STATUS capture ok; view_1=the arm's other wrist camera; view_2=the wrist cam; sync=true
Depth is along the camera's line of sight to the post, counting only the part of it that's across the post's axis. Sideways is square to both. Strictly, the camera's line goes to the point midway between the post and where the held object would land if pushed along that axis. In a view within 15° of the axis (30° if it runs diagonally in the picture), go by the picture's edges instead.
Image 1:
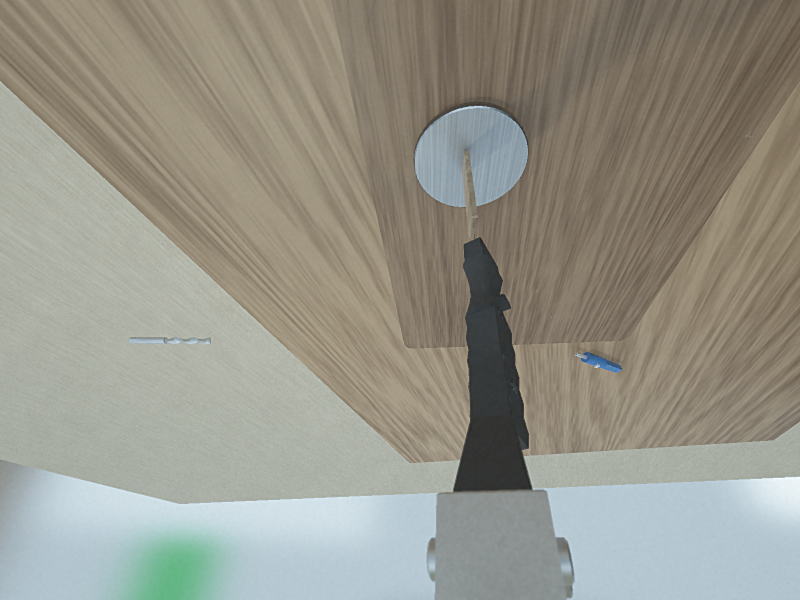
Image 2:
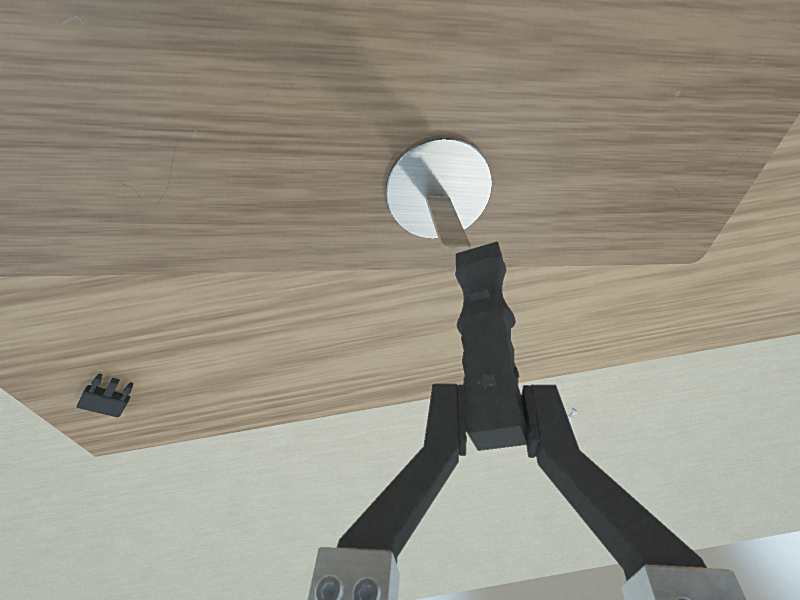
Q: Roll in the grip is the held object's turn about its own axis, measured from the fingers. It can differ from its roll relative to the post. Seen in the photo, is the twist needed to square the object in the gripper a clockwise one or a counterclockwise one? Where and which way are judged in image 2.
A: It's a clockwise twist.
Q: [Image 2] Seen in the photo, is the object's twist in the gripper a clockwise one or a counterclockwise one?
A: It's a counterclockwise twist.
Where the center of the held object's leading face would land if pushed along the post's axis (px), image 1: (479, 240)
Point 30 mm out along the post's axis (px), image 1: (479, 279)
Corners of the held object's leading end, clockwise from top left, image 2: (455, 253), (497, 240), (502, 255), (460, 267)
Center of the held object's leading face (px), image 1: (481, 256)
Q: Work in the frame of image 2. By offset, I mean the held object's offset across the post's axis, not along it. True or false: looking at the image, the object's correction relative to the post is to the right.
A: False
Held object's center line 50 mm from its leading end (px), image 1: (490, 337)
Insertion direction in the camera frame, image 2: [-0.12, -0.66, 0.74]
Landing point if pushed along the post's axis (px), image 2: (473, 242)
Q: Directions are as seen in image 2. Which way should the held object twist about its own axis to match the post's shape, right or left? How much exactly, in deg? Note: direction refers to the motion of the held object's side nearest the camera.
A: Right, 30 degrees
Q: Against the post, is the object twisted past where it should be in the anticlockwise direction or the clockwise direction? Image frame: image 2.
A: anticlockwise
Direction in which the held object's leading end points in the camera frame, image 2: [0.07, -0.68, 0.73]
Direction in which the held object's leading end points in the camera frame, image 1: [0.07, -0.68, 0.73]
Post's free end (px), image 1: (473, 228)
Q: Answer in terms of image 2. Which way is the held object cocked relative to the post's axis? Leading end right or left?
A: Right
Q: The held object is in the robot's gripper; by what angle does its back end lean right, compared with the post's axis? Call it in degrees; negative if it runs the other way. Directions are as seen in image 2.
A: -11
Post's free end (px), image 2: (456, 247)
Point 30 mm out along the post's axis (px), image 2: (471, 287)
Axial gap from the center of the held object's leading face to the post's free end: 10.1 mm
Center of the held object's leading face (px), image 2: (478, 254)
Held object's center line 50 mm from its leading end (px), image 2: (487, 335)
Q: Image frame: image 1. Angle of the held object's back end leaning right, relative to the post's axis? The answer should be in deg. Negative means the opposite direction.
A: -1
